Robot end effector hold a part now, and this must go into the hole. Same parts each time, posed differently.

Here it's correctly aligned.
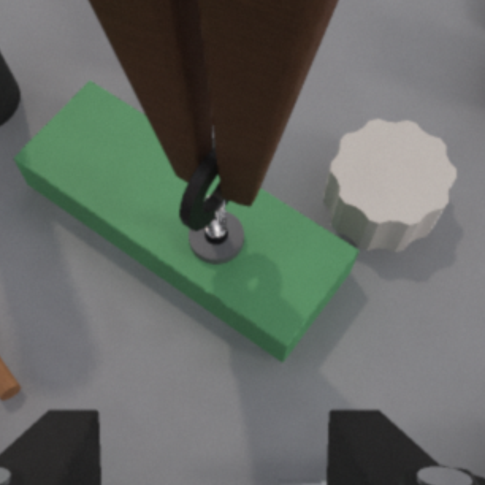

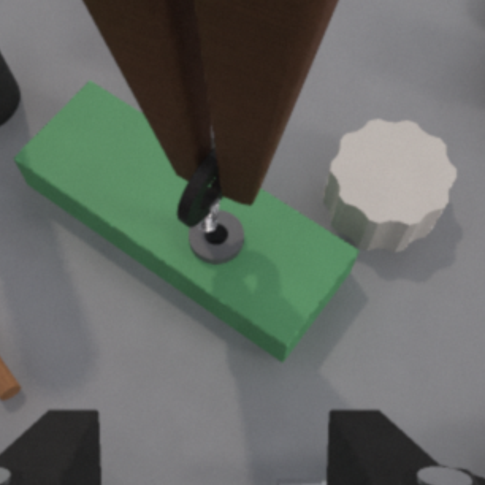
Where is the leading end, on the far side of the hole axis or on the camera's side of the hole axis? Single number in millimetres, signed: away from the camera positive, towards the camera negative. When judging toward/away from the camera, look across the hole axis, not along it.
2
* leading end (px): (206, 223)
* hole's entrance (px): (216, 234)
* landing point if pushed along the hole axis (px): (207, 229)

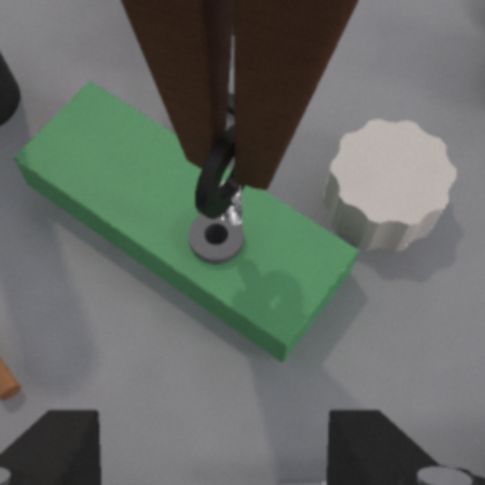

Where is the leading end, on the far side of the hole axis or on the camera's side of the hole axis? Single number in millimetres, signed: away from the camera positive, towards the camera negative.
-1
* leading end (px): (232, 217)
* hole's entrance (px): (216, 234)
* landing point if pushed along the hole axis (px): (232, 236)

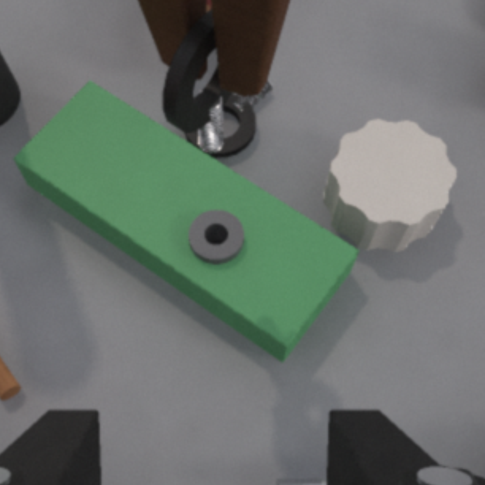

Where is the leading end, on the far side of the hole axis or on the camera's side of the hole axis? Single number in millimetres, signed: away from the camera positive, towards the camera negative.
1
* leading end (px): (211, 142)
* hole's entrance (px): (216, 234)
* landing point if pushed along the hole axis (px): (215, 230)

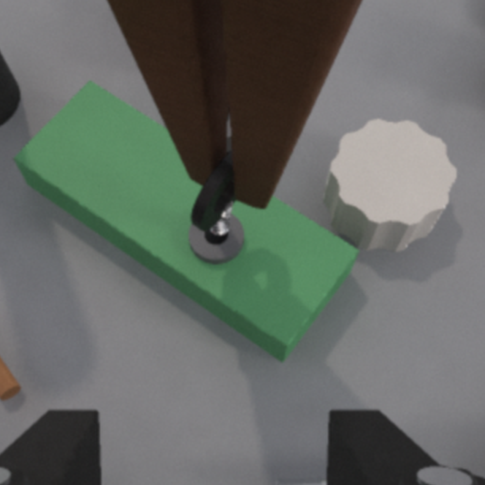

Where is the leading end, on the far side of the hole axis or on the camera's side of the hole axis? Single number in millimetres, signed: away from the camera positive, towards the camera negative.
1
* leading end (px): (219, 226)
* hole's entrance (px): (216, 234)
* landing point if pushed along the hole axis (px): (219, 229)

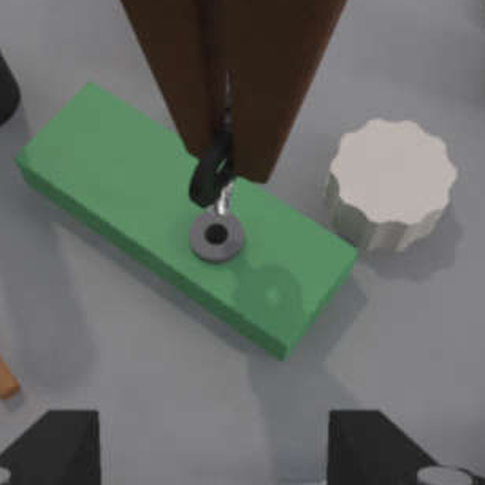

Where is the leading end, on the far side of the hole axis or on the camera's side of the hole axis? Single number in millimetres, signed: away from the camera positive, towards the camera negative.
2
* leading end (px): (219, 207)
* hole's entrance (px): (216, 234)
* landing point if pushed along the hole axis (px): (220, 227)

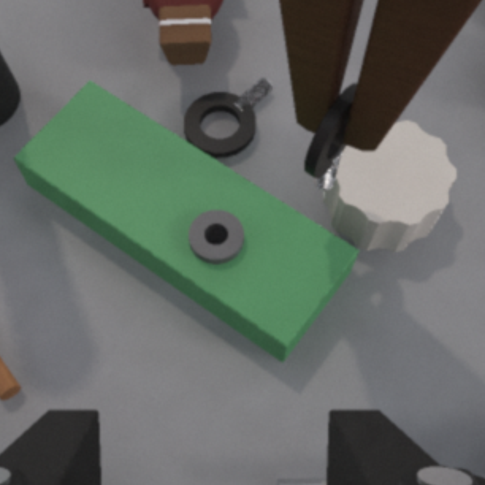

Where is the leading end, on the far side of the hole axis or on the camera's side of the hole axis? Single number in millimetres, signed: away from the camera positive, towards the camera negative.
14
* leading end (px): (323, 182)
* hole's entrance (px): (216, 234)
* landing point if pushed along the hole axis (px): (320, 194)

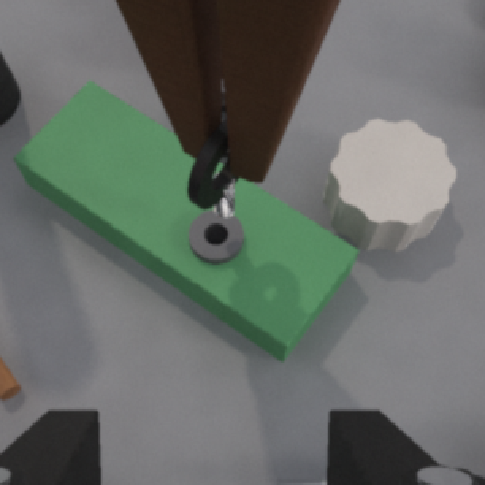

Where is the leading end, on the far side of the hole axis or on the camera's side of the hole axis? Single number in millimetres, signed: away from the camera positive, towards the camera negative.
2
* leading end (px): (224, 210)
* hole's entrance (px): (216, 234)
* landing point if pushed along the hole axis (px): (224, 228)
